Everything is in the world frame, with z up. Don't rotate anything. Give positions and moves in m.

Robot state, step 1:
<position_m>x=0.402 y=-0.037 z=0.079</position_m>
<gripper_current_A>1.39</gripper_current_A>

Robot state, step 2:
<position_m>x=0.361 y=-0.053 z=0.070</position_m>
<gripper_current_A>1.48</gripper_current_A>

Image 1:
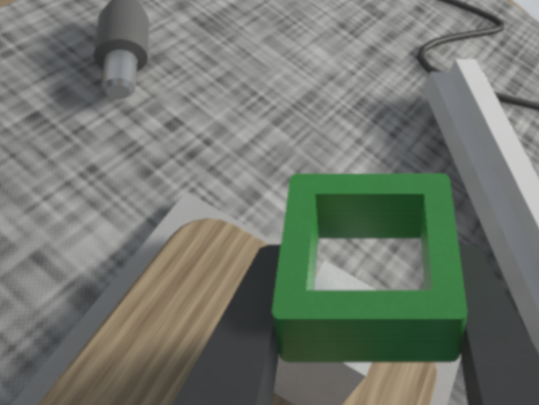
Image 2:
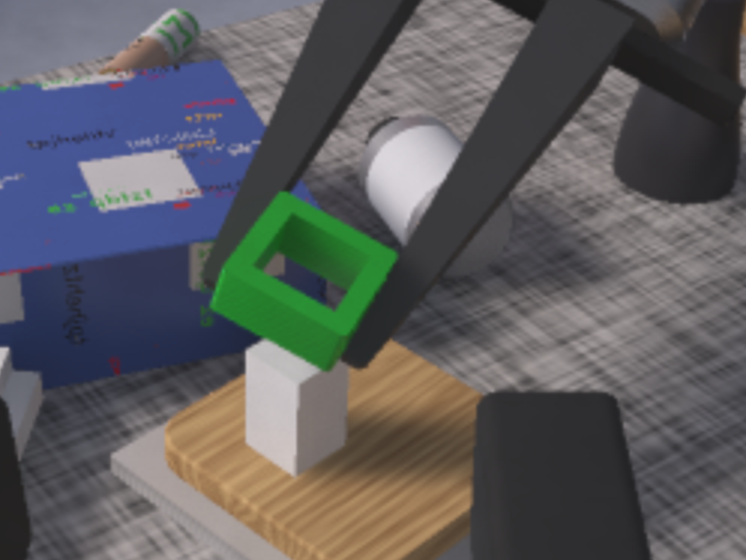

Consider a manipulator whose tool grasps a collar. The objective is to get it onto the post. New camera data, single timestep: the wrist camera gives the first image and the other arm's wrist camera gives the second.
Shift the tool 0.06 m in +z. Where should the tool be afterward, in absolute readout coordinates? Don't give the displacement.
x=0.361 y=-0.053 z=0.130
